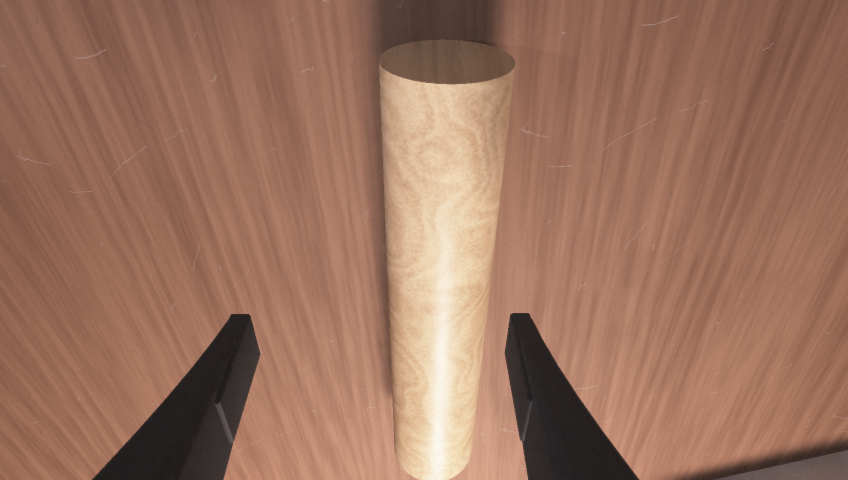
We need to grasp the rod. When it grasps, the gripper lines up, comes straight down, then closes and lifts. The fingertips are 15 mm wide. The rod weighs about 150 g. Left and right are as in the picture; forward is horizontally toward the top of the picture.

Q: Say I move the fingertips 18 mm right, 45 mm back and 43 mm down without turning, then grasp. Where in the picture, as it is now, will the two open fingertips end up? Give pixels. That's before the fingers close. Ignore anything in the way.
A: (344, 333) and (526, 332)

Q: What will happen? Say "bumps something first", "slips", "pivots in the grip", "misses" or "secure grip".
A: secure grip

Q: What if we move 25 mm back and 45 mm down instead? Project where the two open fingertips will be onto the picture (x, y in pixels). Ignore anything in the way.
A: (295, 294) and (485, 293)

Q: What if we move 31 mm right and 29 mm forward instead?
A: (352, 258) and (631, 258)
